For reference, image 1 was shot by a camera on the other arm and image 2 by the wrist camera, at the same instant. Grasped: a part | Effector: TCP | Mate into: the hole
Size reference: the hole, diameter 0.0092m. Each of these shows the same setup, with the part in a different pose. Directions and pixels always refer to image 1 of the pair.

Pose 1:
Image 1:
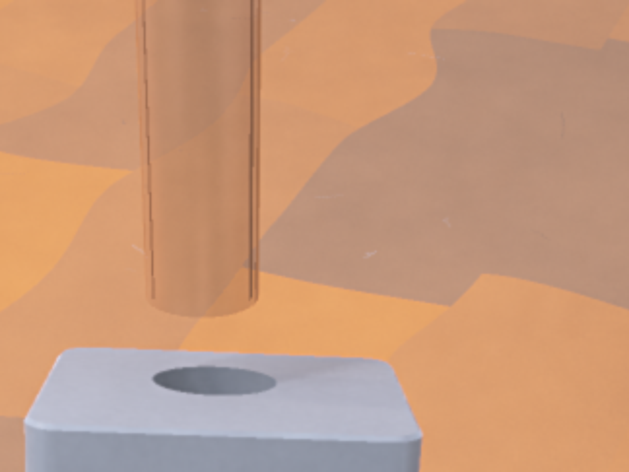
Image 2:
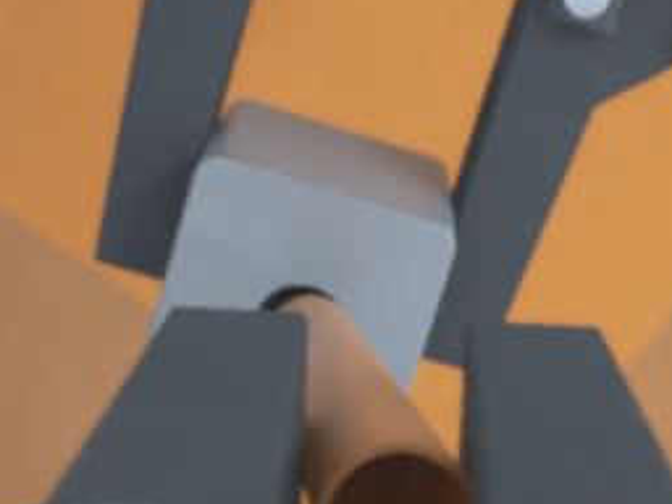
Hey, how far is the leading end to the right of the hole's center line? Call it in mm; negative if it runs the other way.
-1.1
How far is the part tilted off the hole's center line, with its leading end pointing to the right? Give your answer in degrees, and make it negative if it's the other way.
2
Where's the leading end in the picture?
(202, 294)

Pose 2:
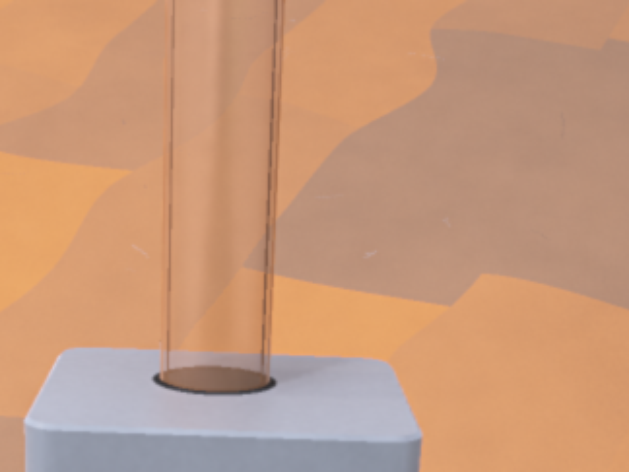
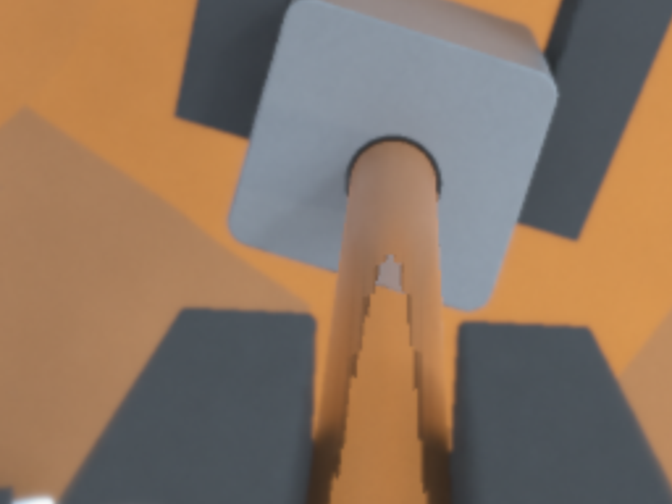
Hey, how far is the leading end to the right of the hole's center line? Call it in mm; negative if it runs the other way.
0.0
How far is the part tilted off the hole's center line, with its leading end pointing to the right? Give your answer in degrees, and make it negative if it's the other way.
0
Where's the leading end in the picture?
(214, 378)

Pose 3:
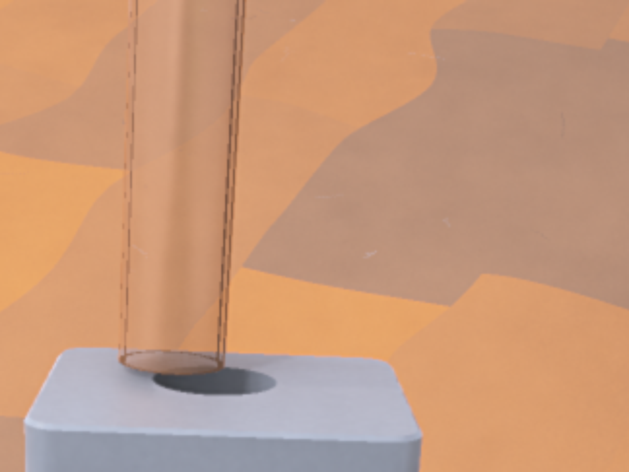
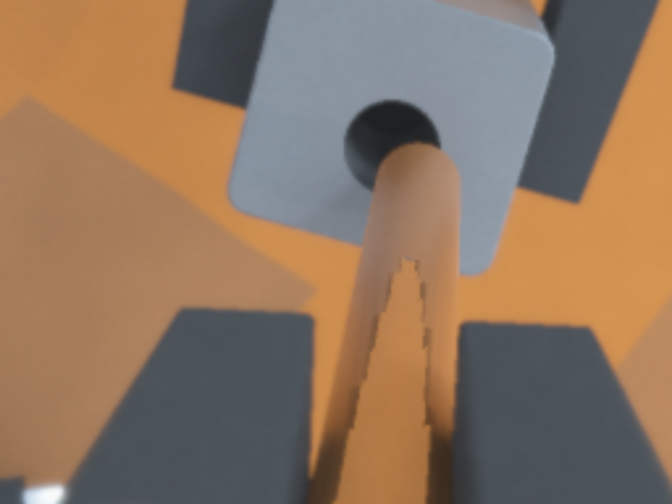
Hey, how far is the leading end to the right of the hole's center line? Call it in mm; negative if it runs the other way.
-3.3
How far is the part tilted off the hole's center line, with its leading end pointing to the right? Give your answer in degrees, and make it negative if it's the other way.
-2
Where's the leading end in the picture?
(171, 362)

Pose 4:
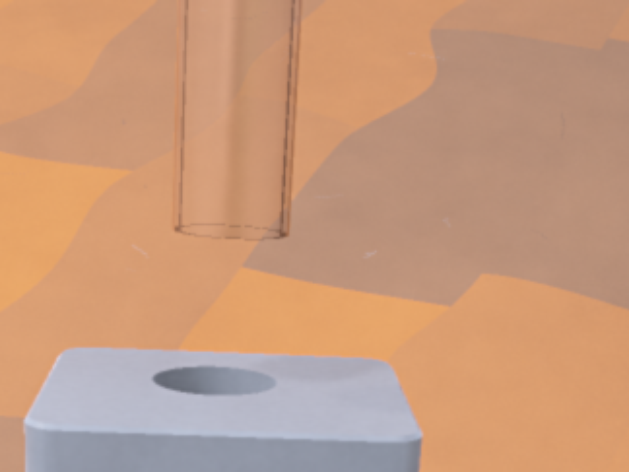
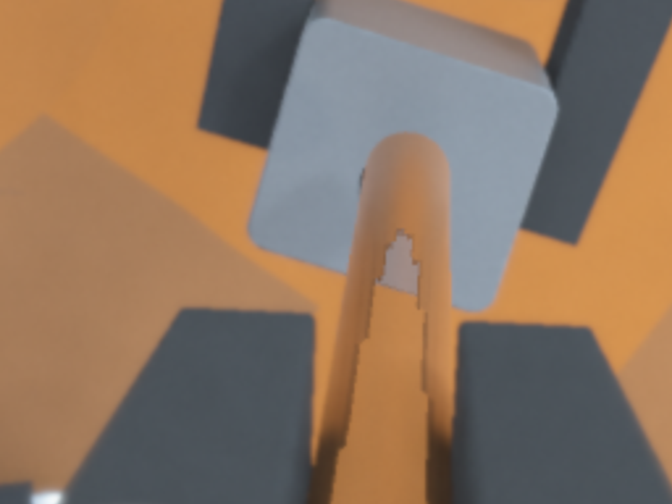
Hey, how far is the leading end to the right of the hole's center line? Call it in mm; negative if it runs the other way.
0.8
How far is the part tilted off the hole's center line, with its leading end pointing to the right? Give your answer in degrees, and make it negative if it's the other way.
-1
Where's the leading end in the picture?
(230, 231)
